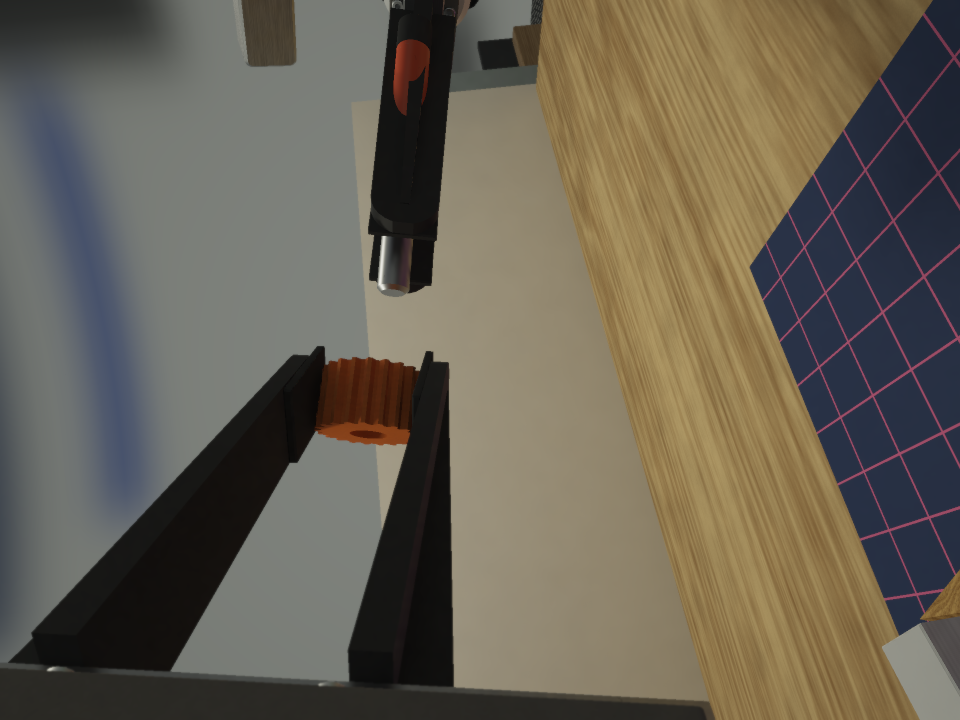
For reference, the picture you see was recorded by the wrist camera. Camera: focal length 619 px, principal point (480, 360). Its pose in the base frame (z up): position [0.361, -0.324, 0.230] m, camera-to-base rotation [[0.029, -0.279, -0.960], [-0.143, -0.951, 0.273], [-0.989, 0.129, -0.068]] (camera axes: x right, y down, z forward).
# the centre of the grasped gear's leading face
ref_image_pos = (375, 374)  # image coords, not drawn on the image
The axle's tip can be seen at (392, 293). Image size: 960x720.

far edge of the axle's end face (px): (392, 296)
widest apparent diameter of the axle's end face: 24 px
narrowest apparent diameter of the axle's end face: 7 px
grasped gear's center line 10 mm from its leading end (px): (371, 405)
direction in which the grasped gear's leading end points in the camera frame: [0.05, -0.94, 0.33]
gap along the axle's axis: 31 mm
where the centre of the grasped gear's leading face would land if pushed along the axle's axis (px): (383, 279)
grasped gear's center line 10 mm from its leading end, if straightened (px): (372, 406)

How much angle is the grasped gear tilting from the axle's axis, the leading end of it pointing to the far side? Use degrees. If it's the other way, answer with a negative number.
6.6

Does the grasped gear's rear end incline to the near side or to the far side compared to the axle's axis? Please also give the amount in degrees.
near side, 6.6°

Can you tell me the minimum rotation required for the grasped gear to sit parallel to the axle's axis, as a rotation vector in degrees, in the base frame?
[0, -1, -7]

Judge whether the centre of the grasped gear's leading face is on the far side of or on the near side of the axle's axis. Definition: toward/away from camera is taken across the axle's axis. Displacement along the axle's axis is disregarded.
near side

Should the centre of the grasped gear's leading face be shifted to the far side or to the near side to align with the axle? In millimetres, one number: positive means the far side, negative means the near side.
13

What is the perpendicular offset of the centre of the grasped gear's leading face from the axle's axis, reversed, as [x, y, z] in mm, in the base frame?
[-13.0, 0.6, -1.6]

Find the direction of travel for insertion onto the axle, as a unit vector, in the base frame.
[0.07, 0.98, -0.19]
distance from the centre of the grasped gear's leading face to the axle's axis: 13 mm
